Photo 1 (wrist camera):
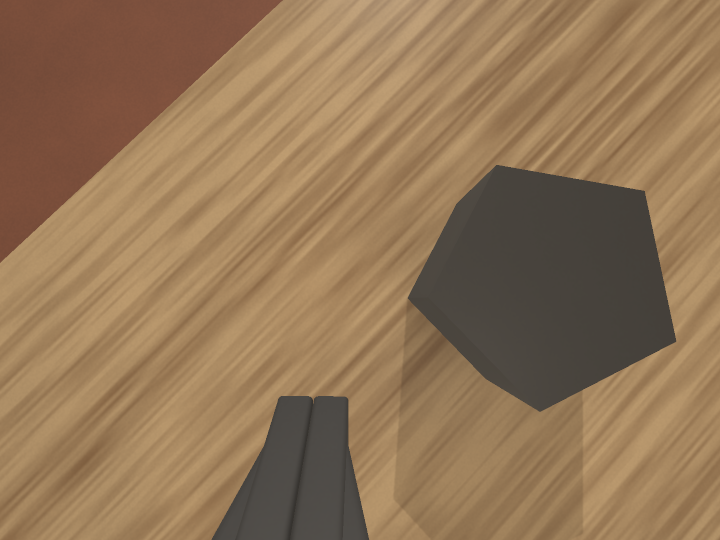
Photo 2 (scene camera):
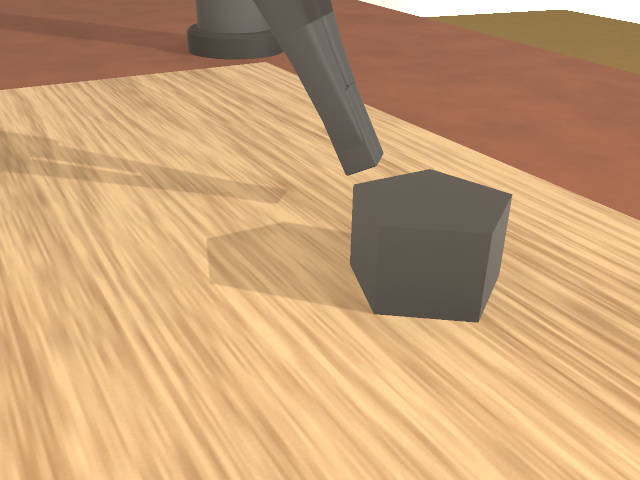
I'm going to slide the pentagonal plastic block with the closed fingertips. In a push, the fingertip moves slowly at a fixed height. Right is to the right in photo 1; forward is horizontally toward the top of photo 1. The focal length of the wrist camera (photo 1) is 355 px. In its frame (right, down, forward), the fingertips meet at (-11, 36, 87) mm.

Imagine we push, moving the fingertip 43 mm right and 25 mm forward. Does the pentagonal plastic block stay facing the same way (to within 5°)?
Yes.
